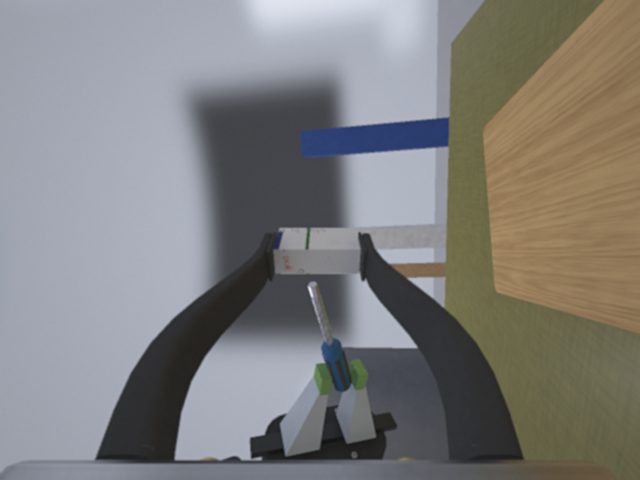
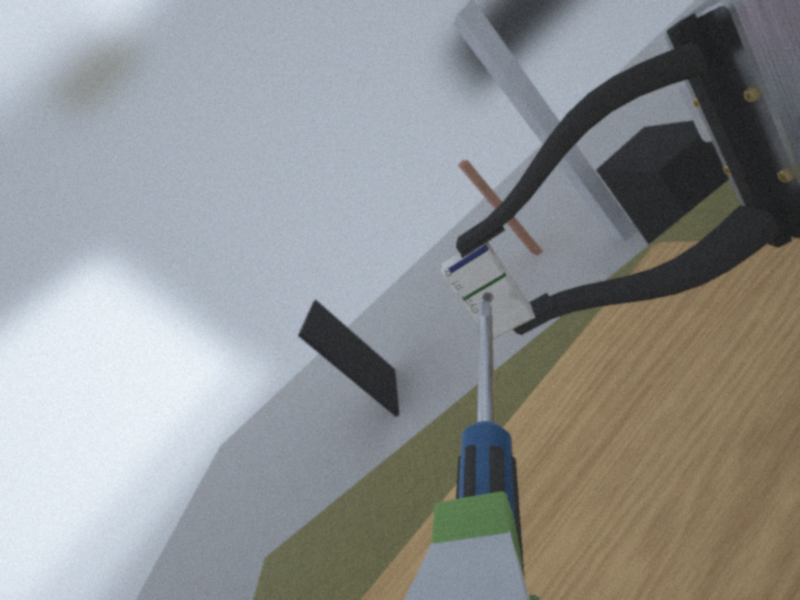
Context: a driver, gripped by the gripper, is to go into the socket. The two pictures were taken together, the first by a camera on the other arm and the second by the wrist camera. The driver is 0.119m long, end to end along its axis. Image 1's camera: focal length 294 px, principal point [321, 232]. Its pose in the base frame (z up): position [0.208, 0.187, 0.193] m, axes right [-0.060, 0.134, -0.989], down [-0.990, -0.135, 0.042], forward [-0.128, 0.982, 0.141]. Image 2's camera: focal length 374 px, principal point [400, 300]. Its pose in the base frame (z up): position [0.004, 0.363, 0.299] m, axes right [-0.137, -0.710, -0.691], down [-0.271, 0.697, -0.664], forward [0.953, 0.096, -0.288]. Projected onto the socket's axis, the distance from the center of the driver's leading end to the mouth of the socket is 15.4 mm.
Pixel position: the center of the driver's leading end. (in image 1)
[312, 284]
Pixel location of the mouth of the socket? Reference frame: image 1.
[318, 262]
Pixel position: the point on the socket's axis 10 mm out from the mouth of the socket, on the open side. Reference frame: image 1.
[318, 276]
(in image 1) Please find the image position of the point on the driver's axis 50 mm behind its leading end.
[327, 334]
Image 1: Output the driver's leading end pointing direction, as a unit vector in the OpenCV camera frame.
[-0.19, -0.80, -0.57]
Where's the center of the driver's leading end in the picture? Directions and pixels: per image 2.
[485, 305]
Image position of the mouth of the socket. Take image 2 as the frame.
[487, 297]
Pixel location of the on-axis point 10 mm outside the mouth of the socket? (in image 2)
[488, 306]
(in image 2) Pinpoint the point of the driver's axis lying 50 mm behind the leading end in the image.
[486, 398]
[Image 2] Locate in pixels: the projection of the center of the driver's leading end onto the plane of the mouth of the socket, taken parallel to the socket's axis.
[484, 291]
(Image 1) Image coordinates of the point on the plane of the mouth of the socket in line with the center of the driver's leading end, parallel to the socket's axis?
[312, 262]
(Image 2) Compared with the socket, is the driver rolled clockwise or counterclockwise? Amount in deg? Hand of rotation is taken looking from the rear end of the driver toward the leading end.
0 degrees
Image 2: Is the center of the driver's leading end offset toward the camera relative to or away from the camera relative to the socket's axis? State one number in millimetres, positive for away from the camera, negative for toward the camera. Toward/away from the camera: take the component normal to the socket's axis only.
-3.1
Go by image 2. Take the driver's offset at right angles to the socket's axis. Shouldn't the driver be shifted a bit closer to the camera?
No
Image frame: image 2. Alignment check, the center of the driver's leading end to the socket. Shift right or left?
Right
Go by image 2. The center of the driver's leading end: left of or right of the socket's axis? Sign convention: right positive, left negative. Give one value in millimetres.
-1.5
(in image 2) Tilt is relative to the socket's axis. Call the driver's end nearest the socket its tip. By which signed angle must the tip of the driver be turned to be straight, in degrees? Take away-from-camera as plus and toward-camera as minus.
+14°
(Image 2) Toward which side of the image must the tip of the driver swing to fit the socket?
Left
